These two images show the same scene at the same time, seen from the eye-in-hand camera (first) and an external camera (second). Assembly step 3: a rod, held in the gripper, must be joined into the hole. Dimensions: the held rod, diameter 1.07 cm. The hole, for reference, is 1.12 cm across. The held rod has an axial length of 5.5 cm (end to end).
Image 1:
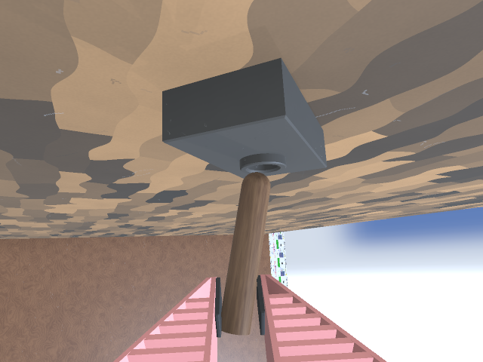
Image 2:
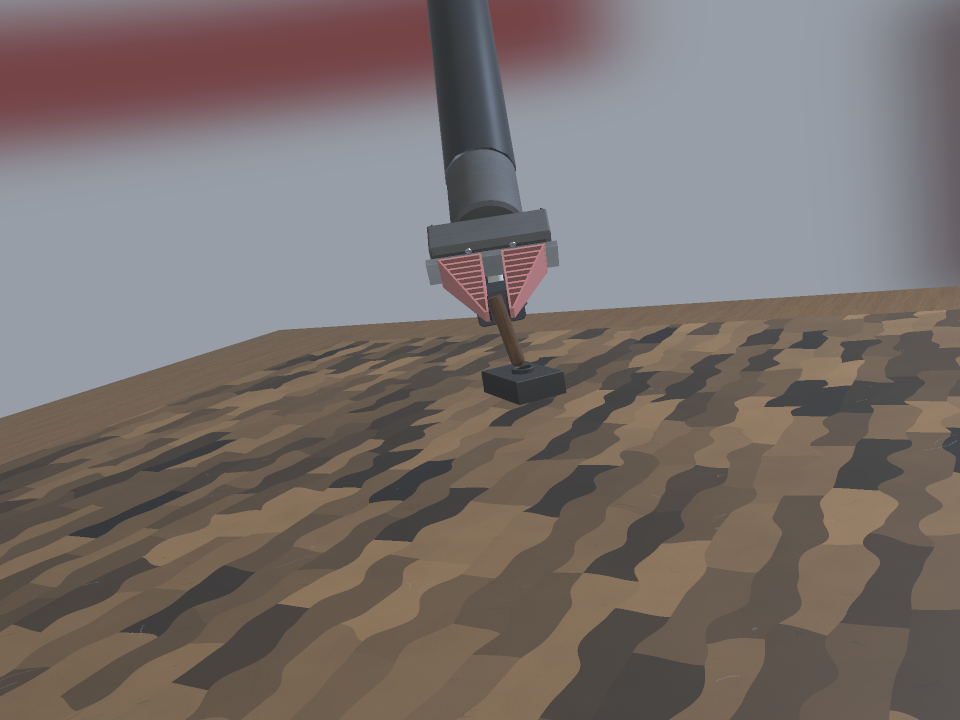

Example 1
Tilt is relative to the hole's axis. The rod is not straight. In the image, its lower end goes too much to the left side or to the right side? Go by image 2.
right

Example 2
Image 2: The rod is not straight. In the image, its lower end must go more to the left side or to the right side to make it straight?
left

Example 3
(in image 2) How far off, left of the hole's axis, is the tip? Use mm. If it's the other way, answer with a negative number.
1.9

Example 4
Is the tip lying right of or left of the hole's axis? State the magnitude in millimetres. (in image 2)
1.9 mm left
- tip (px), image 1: [258, 172]
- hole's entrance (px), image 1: [263, 169]
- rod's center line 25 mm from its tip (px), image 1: [247, 241]
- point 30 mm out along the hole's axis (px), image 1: [268, 252]
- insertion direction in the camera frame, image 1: [-0.05, -0.98, 0.21]
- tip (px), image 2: [519, 365]
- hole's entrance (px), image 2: [522, 367]
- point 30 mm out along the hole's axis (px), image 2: [516, 327]
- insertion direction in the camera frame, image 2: [0.15, 0.97, 0.18]
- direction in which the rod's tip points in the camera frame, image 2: [0.35, 0.92, 0.17]
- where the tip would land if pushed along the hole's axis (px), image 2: [520, 367]
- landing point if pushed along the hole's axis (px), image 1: [257, 169]
